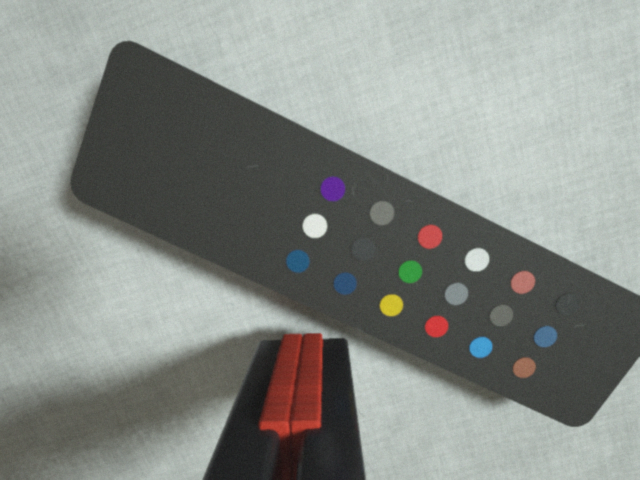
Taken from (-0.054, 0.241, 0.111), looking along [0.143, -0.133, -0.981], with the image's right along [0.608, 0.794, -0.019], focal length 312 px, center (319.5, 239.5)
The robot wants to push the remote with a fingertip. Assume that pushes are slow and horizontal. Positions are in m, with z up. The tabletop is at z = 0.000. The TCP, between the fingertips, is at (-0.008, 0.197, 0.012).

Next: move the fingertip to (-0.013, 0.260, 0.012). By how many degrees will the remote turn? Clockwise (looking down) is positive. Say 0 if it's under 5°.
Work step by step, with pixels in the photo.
The push goes from (304, 362) to (450, 244).
In the photo, it goes mostly right.
The center of mass is at (370, 247).
The push's line passes below the center of mass.
Pushing right, below the center of mass, turns it counterclockwise.
Answer: -29
